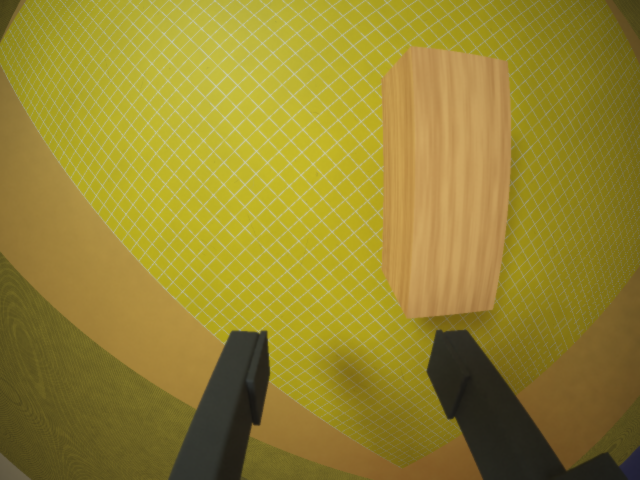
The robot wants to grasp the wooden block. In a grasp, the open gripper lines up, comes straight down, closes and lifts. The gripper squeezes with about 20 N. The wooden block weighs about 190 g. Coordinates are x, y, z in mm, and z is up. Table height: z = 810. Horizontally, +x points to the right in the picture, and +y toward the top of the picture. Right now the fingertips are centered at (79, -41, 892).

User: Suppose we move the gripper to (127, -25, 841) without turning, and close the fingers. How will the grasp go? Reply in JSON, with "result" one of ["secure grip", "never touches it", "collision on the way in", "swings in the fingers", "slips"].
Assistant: {"result": "secure grip"}
